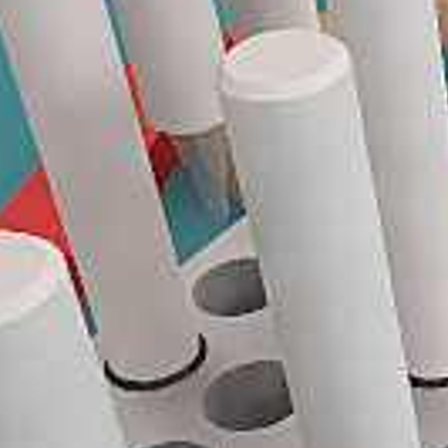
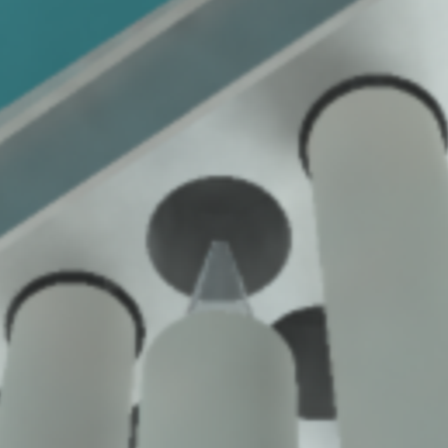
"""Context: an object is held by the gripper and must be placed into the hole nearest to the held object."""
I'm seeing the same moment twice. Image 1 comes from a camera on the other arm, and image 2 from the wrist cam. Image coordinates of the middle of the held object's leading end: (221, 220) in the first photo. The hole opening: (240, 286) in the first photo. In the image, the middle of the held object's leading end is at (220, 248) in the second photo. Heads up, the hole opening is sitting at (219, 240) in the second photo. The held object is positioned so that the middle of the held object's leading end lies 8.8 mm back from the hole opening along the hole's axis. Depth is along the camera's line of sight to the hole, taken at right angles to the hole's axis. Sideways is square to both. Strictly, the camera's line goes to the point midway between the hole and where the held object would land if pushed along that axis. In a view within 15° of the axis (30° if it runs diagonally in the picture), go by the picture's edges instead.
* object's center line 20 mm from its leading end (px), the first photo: (189, 100)
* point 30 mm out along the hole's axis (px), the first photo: (194, 104)
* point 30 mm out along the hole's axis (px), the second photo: (220, 427)
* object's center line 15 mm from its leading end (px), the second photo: (219, 345)
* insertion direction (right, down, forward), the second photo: [0.02, -0.53, 0.85]
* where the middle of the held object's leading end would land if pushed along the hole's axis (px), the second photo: (219, 201)
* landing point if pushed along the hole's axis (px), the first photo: (234, 270)
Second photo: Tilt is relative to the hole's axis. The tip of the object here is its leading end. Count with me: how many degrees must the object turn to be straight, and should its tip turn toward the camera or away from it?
2 degrees, away from the camera.
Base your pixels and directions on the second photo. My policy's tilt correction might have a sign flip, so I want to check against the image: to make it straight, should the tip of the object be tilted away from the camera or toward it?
The tip should be tilted away from the camera.
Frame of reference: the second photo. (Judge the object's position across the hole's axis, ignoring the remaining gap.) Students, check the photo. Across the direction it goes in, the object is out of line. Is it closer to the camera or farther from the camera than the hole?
Closer
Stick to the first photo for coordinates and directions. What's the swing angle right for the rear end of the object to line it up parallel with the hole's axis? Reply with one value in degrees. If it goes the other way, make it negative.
0
